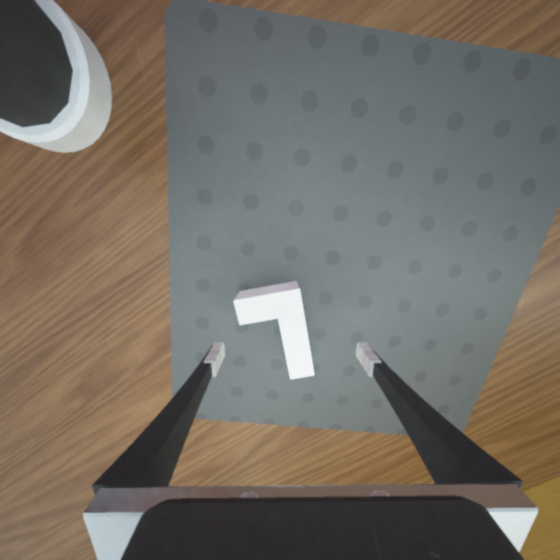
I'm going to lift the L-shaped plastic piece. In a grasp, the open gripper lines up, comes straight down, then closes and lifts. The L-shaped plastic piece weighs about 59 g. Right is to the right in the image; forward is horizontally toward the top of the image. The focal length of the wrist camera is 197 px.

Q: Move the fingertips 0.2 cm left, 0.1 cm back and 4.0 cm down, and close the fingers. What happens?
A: It's held firmly, and lifts cleanly.

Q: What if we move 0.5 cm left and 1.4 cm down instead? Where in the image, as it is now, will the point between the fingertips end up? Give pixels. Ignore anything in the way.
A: (282, 338)

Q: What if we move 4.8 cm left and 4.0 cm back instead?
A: (226, 396)

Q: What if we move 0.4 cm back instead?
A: (290, 354)

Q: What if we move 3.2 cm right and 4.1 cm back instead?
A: (332, 396)

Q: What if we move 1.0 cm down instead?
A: (289, 341)

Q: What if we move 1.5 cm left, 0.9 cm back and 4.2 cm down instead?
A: (271, 331)

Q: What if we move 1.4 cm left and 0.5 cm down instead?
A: (270, 345)
